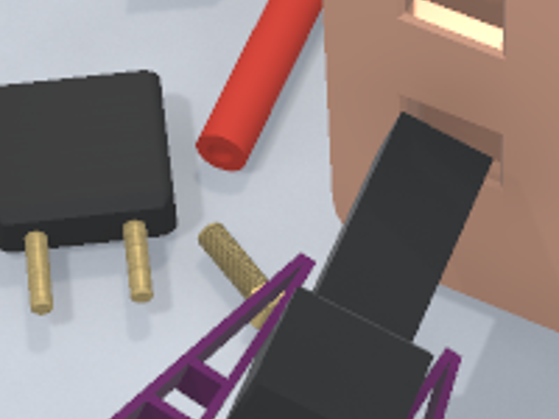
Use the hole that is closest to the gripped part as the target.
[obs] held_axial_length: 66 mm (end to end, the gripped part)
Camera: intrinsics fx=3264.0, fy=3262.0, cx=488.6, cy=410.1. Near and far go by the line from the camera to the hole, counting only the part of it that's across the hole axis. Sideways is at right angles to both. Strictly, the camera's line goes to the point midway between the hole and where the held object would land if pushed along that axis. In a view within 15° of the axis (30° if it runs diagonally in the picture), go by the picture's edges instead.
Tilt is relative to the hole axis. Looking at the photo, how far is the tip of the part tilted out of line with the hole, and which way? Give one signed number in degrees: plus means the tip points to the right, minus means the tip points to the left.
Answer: -7°

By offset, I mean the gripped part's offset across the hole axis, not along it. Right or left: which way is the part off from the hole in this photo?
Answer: It's off to the left.

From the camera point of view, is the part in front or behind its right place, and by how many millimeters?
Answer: In front, 3.2 mm

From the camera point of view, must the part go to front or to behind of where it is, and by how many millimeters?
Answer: To behind, 3.2 mm

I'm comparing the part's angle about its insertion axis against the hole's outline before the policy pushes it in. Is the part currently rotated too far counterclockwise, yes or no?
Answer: No.

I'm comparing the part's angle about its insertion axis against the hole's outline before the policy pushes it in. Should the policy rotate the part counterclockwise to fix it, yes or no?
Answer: Yes.

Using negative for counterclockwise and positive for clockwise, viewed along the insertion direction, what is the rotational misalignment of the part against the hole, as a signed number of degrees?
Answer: +20°
